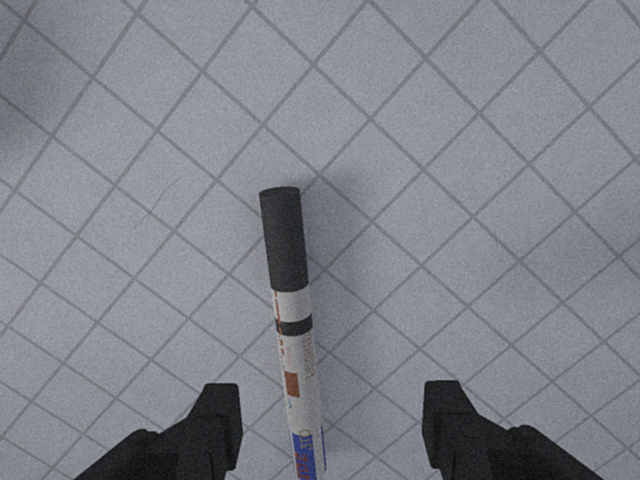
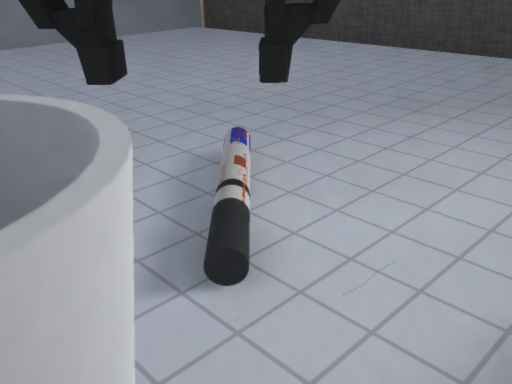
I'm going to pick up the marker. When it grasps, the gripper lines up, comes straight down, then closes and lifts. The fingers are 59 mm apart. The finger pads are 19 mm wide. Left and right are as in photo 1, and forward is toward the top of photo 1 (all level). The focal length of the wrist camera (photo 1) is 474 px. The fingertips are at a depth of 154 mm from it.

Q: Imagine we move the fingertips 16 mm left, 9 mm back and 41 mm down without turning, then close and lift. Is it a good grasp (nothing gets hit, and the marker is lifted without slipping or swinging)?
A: No

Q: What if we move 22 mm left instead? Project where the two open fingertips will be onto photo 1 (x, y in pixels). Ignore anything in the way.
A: (175, 409) and (355, 407)

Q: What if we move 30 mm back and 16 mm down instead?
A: (252, 445) and (408, 443)

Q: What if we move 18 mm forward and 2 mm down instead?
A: (239, 359) and (425, 357)
